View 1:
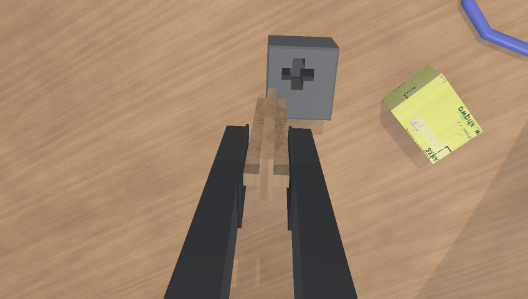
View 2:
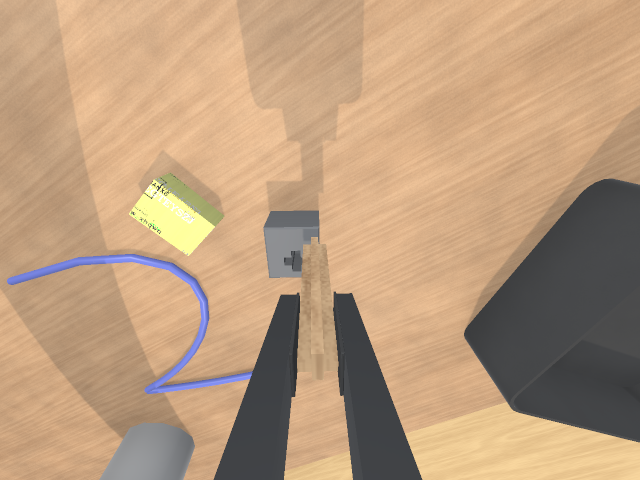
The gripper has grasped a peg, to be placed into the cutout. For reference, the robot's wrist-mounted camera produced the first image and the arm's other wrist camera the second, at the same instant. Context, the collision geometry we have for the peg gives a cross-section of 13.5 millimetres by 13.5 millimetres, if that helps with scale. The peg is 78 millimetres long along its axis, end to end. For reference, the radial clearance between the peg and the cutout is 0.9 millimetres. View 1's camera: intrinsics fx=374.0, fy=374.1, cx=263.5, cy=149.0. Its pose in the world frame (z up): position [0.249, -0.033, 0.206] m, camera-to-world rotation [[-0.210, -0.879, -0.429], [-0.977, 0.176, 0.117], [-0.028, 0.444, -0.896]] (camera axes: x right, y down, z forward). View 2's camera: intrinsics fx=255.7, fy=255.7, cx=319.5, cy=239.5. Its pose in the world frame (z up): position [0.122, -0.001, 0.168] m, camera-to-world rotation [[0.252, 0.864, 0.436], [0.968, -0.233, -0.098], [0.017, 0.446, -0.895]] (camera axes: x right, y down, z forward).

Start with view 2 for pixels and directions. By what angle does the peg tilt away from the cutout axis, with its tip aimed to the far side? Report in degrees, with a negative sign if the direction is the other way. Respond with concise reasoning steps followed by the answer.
If it were straight, the peg would be seen about 28° from end-on
It's seen about 30° from end-on
Its back end leans 30 - 28 = 2° to the far side, so its tip points to the near side
=> -2
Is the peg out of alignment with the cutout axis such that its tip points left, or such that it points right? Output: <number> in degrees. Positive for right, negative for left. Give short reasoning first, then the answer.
Tip at (314, 247)
50 mm back along its center line: (316, 307)
If it were straight, that would be at (314, 303)
The difference has a component of 2.1 px right
At about 2.38 px/mm, that's 2.1 / 2.38 = 0.9 mm
Its back end leans asin(0.9 / 50) = 1° that way, so its tip points left
=> -1
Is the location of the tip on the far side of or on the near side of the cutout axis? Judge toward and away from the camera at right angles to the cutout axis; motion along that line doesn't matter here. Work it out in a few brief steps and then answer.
View 2: tip at (314, 247), cutout at (296, 261)
View 1: tip at (271, 102), cutout at (297, 74)
Let g be the gap along the axis, d the offset away from view 2's camera, and s the offset to the right in view 2
s ≈ 10.6 mm
In view 2 it looks -9.7 mm out along the axis: 0.52 g + 0.85 d - 0.05 s = -9.7
In view 1 it looks 10.1 mm out along the axis: 0.27 g - 0.9 d - 0.34 s = 10.1
Solving: g = 4.9 mm, d = -13.8 mm
=> near side
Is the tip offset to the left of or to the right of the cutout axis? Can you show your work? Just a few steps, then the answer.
Tip at (314, 247), cutout at (296, 261)
Gap along the axis ≈ 5.0 mm
Pushed straight in, it lands at (314, 243)
Its miss has a component of 17.1 px right
Scale that way ≈ 1.61 px/mm
Offset = 17.1 / 1.61 = 10.6 mm
=> right
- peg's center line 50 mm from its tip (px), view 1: (268, 143)
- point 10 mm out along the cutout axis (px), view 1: (299, 80)
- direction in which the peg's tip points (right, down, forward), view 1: [0.04, -0.41, 0.91]
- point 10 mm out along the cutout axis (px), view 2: (295, 270)
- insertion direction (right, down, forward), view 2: [-0.02, -0.45, 0.89]
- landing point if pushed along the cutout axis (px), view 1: (271, 98)
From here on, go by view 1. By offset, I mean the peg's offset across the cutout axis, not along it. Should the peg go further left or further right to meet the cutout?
right
